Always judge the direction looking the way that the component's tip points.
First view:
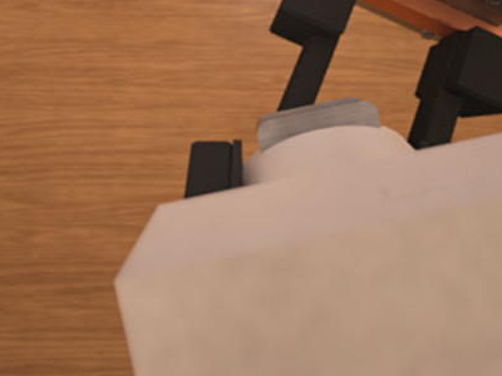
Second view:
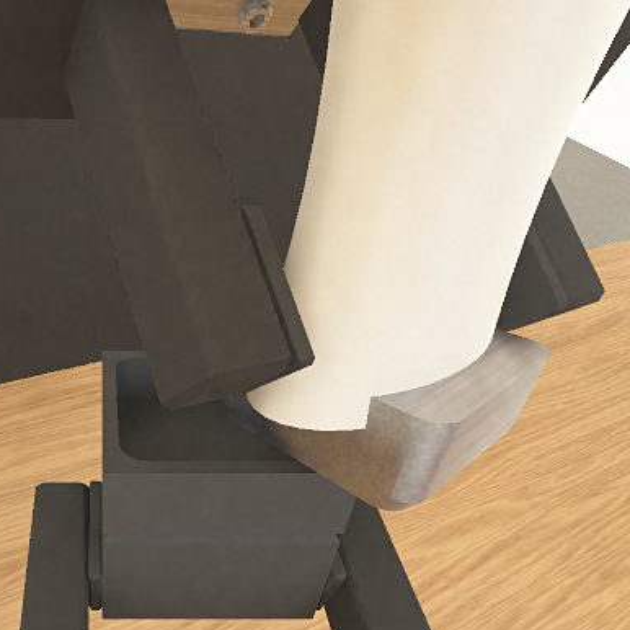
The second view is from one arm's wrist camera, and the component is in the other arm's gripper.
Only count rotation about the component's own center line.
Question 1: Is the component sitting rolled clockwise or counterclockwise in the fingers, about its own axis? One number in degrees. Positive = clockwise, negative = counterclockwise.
-12

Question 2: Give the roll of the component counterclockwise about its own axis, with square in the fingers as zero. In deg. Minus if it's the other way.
12
